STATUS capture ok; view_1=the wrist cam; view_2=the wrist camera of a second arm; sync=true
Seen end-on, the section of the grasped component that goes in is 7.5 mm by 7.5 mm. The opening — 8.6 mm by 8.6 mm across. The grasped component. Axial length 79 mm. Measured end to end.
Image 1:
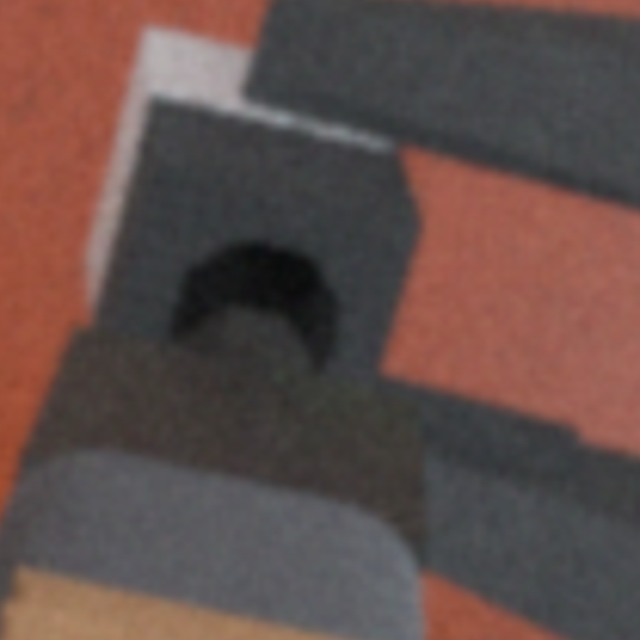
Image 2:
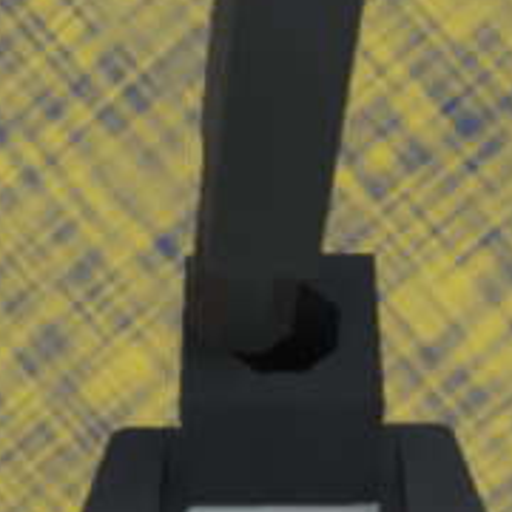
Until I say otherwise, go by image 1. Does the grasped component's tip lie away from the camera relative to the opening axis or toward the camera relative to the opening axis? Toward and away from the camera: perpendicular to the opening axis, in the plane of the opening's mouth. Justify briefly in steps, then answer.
Image 1: tip at [241, 378], opening at [255, 320]
Image 2: tip at [239, 318], opening at [281, 325]
Let g be the gap along the axis, d the offset away from image 1's camera, and s the offset to the right in image 1
s ≈ -1.2 mm
In image 1 it looks 2.9 mm out along the axis: 0.36 g + 0.93 d + 0.01 s = 2.9
In image 2 it looks 0.5 mm out along the axis: 0.65 g - 0.28 d - 0.7 s = 0.5
Solving: g = 0.7 mm, d = 2.9 mm
So: Away
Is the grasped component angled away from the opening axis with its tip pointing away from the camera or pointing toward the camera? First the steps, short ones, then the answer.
If it were straight, the grasped component would be seen about 22° from end-on
It's seen about 13° from end-on
Its rear end leans 22 - 13 = 9° toward the camera, so its tip points away from the camera
So: Away
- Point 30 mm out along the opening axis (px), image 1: [290, 560]
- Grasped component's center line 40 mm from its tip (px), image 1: [202, 599]
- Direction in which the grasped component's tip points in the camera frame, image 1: [0.05, -0.20, 0.98]
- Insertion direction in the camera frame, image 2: [-0.01, 0.69, 0.72]
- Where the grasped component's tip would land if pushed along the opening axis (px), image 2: [239, 325]
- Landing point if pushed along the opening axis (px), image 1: [240, 372]
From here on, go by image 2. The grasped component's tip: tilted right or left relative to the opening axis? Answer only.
Left
